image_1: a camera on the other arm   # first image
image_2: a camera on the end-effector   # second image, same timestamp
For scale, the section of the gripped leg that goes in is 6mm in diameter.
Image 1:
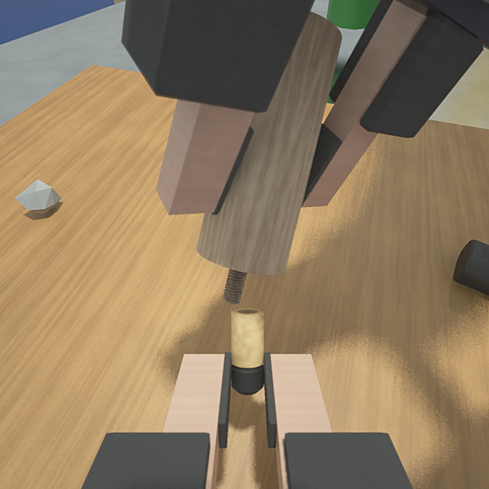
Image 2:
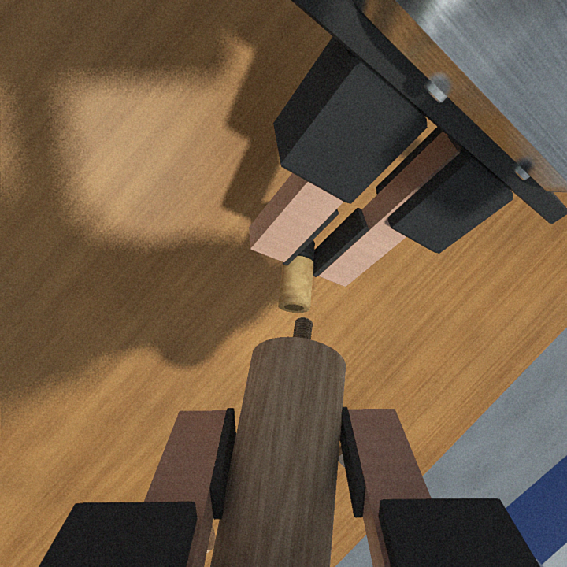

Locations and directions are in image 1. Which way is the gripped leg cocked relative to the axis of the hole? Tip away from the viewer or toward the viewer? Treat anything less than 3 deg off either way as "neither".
Away
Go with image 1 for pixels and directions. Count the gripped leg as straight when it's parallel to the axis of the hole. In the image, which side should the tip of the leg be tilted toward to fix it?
Right
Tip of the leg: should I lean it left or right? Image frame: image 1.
Right.
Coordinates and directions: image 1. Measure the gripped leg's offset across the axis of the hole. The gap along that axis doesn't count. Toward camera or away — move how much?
1.4 mm toward the camera.
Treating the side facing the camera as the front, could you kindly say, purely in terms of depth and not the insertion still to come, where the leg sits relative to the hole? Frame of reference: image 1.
Behind it
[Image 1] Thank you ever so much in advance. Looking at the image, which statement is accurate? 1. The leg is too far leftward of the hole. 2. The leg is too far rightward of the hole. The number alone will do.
1
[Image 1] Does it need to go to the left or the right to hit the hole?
right
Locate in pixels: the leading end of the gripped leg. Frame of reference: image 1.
[231, 300]
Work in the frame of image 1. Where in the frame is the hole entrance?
[247, 311]
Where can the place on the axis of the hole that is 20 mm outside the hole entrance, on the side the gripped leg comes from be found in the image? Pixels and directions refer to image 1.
[247, 249]
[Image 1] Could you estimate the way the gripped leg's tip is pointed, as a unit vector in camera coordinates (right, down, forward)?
[-0.23, 0.94, 0.24]
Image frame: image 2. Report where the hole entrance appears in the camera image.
[294, 307]
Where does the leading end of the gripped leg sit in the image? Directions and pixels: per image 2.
[303, 322]
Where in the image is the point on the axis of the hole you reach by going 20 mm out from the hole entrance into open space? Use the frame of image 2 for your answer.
[288, 370]
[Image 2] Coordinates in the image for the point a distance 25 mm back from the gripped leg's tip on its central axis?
[294, 393]
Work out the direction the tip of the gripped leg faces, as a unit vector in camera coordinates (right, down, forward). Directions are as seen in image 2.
[0.14, -0.76, 0.64]
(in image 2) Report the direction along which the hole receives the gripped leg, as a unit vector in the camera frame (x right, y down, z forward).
[0.09, -0.93, 0.37]
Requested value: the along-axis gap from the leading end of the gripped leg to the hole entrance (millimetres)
3.3
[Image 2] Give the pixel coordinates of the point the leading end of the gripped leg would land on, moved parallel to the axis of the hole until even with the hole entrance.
[304, 312]
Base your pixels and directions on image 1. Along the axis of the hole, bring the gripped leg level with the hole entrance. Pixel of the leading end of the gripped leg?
[231, 310]
